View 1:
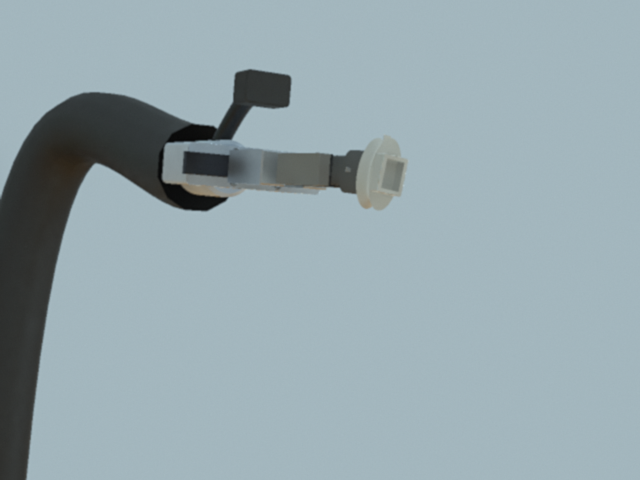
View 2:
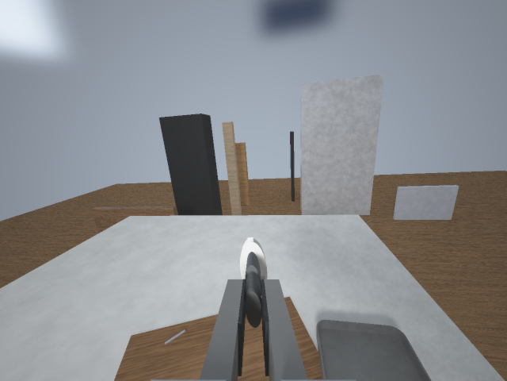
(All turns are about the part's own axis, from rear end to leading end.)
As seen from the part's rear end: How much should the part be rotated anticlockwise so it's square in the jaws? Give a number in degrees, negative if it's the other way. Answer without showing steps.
-7
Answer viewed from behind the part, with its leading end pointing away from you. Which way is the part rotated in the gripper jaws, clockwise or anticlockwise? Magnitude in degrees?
Anticlockwise, 7 degrees
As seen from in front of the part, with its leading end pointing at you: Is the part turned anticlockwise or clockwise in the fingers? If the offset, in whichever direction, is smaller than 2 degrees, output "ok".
Clockwise
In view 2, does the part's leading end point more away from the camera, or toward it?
Away
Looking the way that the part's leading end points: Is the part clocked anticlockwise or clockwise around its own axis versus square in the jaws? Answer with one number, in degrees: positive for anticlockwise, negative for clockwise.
7
